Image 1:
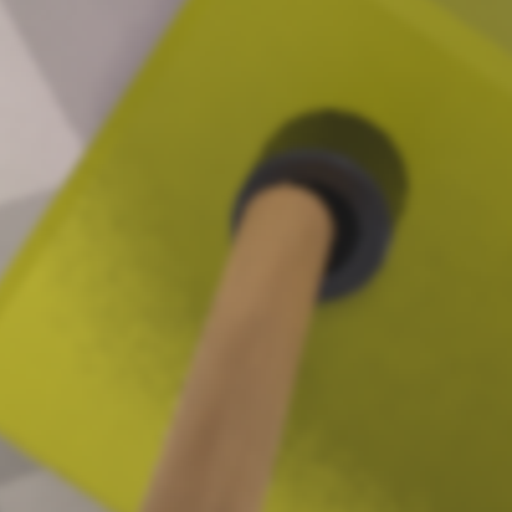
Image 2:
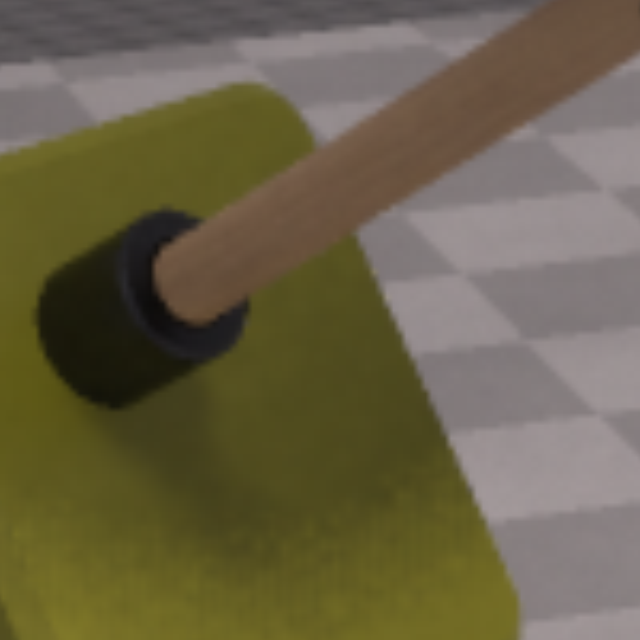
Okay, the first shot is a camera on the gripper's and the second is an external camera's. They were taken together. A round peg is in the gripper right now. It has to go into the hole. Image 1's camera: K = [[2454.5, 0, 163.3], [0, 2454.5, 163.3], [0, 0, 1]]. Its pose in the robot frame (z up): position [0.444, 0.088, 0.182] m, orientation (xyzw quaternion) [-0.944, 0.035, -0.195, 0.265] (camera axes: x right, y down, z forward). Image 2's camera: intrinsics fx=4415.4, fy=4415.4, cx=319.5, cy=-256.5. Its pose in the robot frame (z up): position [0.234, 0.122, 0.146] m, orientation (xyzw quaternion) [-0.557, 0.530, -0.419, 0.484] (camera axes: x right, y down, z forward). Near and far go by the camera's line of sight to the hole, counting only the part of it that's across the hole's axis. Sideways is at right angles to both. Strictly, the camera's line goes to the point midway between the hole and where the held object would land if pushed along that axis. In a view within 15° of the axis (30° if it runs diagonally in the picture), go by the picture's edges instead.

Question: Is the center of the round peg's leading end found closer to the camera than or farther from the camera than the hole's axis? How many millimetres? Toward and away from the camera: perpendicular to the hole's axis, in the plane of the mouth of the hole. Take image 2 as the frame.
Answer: 1.4 mm closer

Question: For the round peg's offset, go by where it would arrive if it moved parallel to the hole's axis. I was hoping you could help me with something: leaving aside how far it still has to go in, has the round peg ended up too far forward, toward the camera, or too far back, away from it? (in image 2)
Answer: forward

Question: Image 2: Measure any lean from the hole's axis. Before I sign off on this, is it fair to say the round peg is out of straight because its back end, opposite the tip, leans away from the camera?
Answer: Yes

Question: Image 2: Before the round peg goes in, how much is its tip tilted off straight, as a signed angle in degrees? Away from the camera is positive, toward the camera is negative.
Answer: -3°
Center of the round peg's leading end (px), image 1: (286, 227)
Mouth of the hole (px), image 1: (309, 229)
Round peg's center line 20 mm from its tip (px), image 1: (252, 341)
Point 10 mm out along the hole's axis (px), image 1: (285, 281)
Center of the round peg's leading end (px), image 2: (186, 284)
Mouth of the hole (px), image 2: (187, 282)
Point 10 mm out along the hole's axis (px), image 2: (275, 230)
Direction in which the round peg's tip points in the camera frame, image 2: [-0.62, 0.46, 0.64]
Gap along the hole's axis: 1.3 mm
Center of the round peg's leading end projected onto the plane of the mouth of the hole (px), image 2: (174, 291)
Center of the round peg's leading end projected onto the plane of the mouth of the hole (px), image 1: (290, 221)
